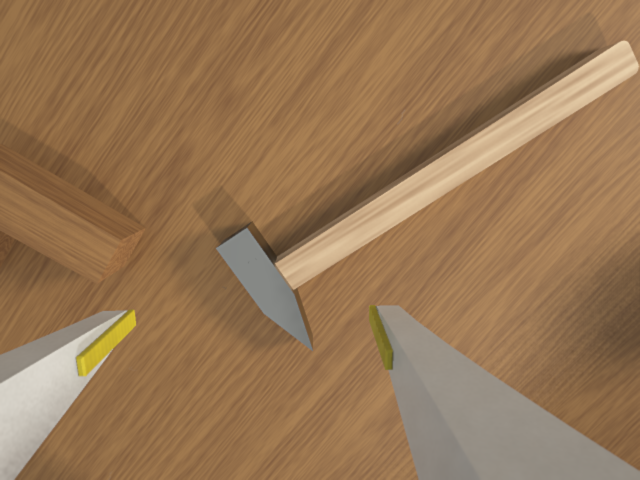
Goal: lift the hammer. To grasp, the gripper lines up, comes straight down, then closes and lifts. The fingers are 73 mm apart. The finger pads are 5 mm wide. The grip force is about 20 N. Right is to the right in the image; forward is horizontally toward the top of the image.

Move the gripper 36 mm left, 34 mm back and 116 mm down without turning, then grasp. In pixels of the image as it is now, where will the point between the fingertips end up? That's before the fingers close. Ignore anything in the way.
(220, 291)

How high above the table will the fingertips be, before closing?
15 mm

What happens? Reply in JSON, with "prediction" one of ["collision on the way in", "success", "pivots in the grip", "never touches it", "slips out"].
{"prediction": "collision on the way in"}
